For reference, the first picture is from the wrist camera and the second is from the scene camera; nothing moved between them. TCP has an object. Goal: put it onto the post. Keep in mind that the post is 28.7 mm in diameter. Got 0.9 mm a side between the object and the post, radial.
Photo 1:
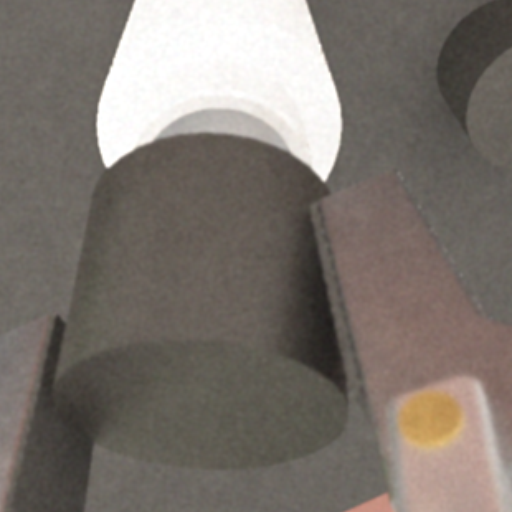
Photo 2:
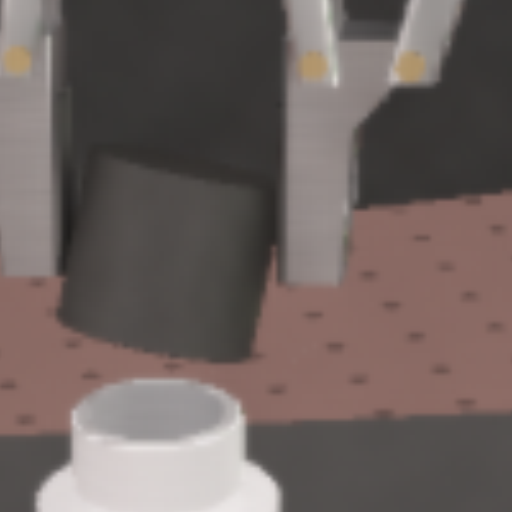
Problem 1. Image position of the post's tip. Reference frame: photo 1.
(218, 180)
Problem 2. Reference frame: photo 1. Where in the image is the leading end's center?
(212, 219)
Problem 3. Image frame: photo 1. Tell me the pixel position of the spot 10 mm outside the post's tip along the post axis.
(217, 213)
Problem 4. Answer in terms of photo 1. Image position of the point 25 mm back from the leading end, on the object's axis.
(201, 387)
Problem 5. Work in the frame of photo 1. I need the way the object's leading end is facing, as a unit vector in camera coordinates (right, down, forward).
[0.06, -0.79, 0.61]
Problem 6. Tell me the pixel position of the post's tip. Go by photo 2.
(156, 411)
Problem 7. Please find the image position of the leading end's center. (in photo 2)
(153, 338)
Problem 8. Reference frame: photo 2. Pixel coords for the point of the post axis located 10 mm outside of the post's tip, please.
(155, 356)
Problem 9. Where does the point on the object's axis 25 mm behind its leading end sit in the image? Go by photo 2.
(184, 187)
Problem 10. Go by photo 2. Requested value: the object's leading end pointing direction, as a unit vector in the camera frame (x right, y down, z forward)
[-0.19, 0.92, 0.33]
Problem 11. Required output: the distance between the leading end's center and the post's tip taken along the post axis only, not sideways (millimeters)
14 mm
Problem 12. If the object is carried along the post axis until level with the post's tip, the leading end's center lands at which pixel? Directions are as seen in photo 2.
(154, 415)
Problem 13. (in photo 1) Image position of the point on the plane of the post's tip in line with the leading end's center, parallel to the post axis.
(213, 171)
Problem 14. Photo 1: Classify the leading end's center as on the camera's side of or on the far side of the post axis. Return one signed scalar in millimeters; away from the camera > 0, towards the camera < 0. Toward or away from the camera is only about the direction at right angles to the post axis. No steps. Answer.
-1
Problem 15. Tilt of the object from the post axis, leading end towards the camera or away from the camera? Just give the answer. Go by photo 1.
towards
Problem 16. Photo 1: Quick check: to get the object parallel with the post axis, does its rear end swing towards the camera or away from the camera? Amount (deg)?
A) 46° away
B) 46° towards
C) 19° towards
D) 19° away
C
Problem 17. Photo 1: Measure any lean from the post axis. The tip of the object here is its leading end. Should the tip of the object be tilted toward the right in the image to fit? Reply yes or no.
no
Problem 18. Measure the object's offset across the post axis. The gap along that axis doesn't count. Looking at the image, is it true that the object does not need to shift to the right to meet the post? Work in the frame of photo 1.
No
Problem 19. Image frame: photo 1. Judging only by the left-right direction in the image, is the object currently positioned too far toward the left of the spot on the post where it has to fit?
Yes
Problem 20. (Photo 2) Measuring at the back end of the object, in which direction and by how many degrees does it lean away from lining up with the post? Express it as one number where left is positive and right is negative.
-13°
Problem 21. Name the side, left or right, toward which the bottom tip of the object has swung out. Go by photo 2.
left
